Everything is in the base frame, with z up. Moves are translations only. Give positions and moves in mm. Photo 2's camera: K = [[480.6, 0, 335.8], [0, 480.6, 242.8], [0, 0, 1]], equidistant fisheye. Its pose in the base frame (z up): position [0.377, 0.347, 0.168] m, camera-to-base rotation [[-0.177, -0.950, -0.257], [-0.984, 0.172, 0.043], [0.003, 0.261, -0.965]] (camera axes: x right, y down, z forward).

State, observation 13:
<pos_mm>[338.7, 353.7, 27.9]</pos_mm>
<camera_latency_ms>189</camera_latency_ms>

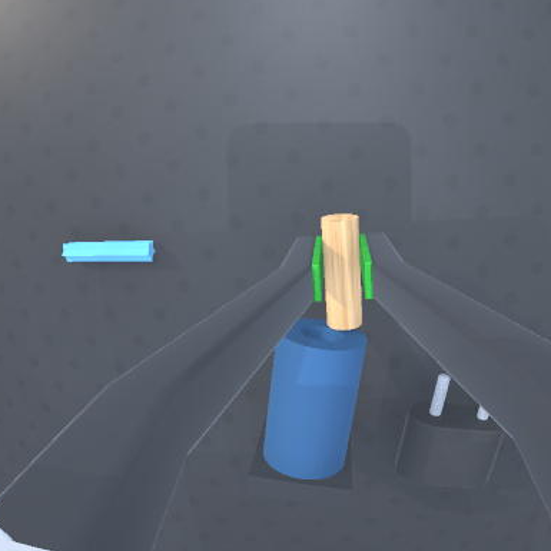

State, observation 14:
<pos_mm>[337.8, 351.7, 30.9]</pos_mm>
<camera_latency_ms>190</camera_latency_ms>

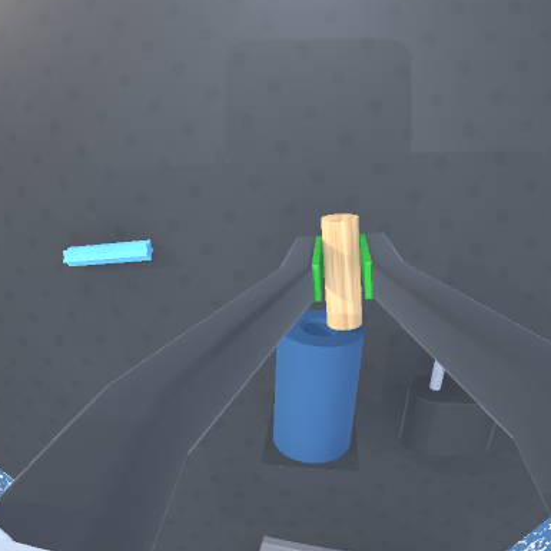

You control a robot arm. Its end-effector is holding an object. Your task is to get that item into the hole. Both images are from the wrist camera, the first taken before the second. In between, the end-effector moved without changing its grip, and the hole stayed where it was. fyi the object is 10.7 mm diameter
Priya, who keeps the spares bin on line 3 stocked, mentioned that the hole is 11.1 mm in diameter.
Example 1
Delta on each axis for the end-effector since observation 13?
[-0.9, -2.0, 3.0]
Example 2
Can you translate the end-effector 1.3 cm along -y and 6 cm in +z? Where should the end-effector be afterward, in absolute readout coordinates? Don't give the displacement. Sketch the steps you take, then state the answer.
Now at [337.8, 351.7, 30.9]
Move by [0.0, -13.0, 60.0]
x: 337.8 + 0.0 = 337.8
y: 351.7 - 13.0 = 338.7
z: 30.9 + 60.0 = 90.9
=> [337.8, 338.7, 90.9]
